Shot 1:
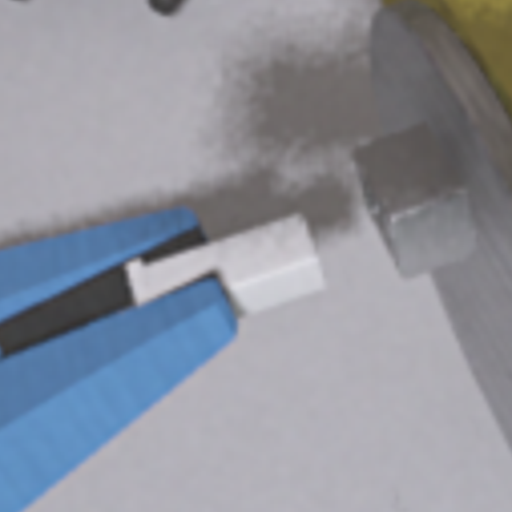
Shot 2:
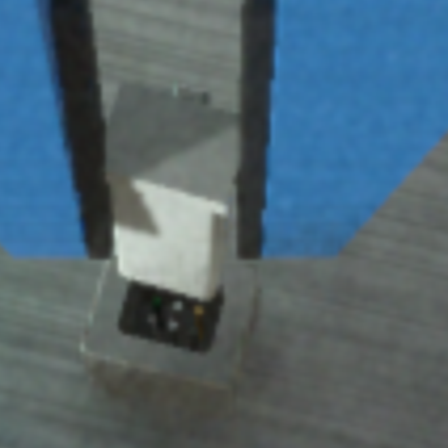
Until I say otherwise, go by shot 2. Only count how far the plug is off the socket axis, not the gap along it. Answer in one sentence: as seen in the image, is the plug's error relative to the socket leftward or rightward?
Its error is rightward.

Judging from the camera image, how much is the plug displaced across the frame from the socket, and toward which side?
0.6 mm toward the right

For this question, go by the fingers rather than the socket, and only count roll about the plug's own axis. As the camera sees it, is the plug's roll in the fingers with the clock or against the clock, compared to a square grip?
with the clock

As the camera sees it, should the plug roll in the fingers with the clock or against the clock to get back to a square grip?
against the clock

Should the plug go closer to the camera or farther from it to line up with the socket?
Closer

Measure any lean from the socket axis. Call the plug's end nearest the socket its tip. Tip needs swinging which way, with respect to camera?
Toward the camera.
